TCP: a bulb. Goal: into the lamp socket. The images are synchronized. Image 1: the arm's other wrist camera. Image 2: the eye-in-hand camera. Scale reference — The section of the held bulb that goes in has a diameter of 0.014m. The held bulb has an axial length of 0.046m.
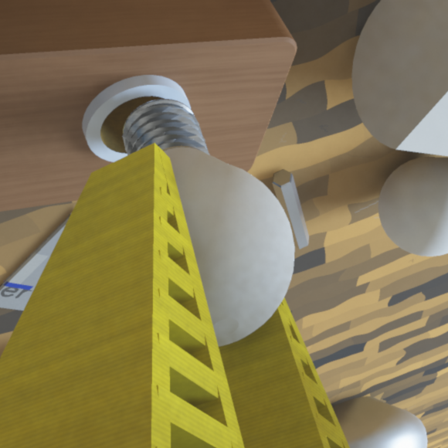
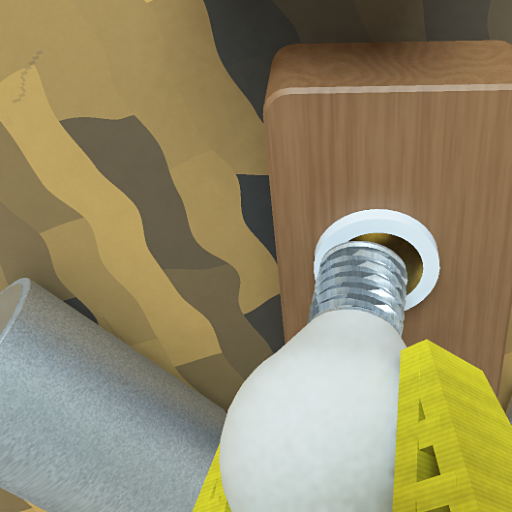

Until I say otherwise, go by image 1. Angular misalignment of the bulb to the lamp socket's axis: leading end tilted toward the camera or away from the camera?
Away
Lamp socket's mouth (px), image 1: (139, 125)
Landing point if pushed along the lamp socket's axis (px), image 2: (363, 257)
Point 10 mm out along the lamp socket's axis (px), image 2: (379, 312)
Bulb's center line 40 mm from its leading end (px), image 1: (215, 297)
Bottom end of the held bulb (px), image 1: (159, 127)
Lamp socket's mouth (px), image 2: (376, 270)
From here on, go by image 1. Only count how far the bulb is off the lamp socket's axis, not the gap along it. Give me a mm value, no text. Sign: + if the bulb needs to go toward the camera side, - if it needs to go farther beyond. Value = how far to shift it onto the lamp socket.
-0.9
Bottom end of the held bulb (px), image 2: (363, 269)
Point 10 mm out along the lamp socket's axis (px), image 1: (156, 165)
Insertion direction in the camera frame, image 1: [-0.36, -0.78, 0.51]
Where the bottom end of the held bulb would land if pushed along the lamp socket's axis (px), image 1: (154, 116)
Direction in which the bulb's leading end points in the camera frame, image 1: [-0.27, -0.71, 0.65]
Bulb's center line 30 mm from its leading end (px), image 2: (337, 442)
